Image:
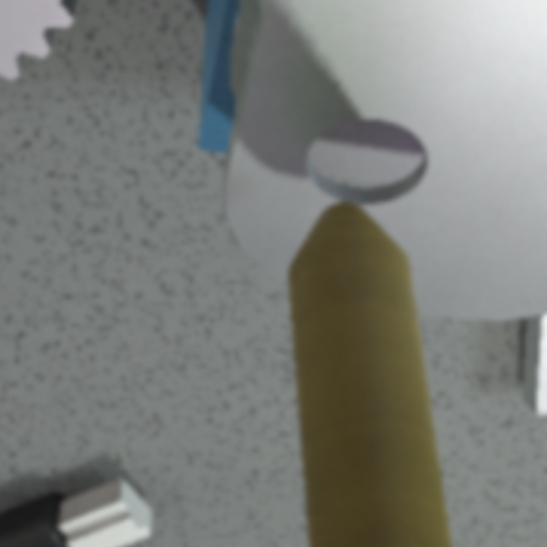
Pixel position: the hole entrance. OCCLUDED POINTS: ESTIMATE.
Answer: (367, 163)
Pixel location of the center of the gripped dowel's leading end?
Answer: (342, 218)
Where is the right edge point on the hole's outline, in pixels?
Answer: (427, 162)
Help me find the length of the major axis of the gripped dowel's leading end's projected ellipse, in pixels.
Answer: 48
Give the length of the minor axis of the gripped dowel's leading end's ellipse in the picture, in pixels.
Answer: 32
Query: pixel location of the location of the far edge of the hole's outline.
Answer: (367, 204)
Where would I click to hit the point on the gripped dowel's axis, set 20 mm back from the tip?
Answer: (358, 356)
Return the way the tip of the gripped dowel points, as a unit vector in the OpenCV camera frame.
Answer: [-0.08, -0.77, 0.63]
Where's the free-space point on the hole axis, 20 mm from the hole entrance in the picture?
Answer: (370, 294)
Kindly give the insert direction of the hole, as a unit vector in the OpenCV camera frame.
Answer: [0.00, -0.77, 0.64]
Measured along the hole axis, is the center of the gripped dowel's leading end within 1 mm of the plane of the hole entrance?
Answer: No
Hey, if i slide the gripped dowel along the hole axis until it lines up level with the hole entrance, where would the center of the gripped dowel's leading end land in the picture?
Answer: (342, 176)
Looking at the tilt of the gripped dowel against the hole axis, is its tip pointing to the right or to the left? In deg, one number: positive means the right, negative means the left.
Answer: -5
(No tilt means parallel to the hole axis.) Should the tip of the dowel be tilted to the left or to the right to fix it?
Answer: The tip should be tilted to the right.
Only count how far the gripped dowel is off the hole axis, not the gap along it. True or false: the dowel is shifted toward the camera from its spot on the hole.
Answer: False
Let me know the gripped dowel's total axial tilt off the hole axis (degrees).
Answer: 5
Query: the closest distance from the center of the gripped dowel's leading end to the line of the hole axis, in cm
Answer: 0.4
